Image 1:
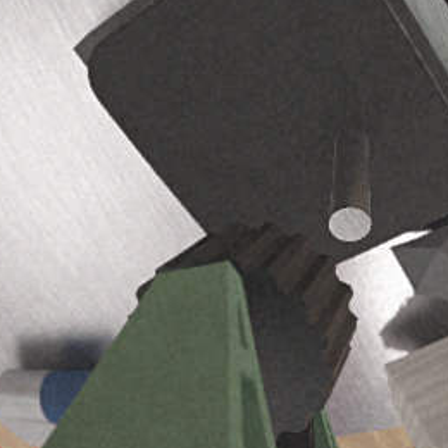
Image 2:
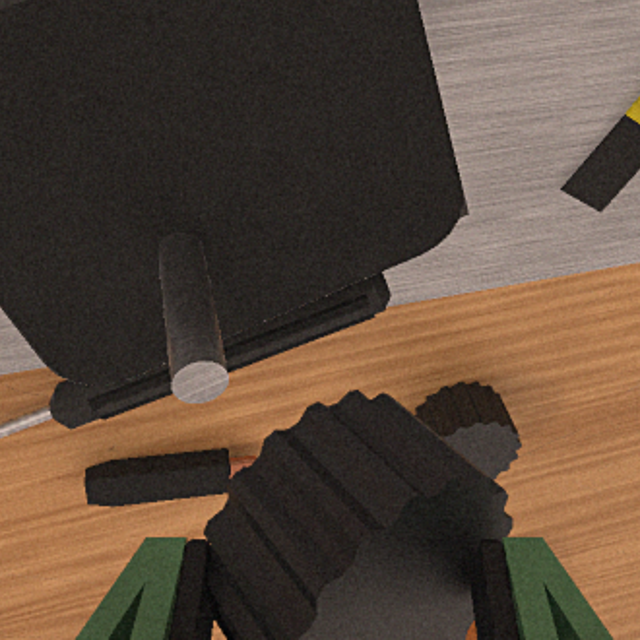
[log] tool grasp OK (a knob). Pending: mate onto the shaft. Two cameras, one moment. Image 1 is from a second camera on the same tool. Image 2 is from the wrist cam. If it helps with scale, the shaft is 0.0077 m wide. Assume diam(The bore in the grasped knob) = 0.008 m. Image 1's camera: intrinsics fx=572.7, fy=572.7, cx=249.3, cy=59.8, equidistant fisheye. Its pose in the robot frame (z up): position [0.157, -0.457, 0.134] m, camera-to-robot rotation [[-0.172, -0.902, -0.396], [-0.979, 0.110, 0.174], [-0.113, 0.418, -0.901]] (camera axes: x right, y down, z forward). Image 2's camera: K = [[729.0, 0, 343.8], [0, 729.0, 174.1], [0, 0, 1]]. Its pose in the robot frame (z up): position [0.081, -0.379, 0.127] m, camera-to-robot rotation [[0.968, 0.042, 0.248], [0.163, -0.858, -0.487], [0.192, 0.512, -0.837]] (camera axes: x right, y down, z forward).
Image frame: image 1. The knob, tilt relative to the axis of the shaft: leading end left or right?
Right

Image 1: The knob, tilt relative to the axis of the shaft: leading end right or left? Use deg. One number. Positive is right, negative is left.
13

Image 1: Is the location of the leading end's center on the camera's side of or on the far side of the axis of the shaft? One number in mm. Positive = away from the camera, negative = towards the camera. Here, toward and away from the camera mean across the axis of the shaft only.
-5.5

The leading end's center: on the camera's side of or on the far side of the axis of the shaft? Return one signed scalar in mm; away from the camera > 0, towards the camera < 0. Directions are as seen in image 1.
-5.5

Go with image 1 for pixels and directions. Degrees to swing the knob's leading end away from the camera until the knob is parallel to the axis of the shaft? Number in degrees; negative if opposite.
-18

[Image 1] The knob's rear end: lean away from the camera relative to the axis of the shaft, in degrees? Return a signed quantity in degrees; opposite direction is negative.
-18

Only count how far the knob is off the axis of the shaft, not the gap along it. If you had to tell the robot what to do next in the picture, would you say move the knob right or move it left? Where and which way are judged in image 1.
I'd say move it right.

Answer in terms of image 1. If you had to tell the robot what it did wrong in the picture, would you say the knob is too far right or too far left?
I'd say it's too far left.
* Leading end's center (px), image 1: (263, 310)
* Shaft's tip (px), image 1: (349, 224)
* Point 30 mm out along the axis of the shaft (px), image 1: (345, 350)
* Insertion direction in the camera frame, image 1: [0.16, -0.35, 0.92]
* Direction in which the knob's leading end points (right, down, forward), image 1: [0.36, -0.02, 0.93]
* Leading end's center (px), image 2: (317, 508)
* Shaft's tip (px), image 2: (200, 382)
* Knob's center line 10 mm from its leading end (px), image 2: (382, 581)
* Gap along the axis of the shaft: 29.1 mm
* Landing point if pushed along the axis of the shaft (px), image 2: (264, 317)
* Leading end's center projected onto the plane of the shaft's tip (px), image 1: (286, 193)

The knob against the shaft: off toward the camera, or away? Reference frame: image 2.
toward the camera

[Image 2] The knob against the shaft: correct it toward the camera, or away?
away
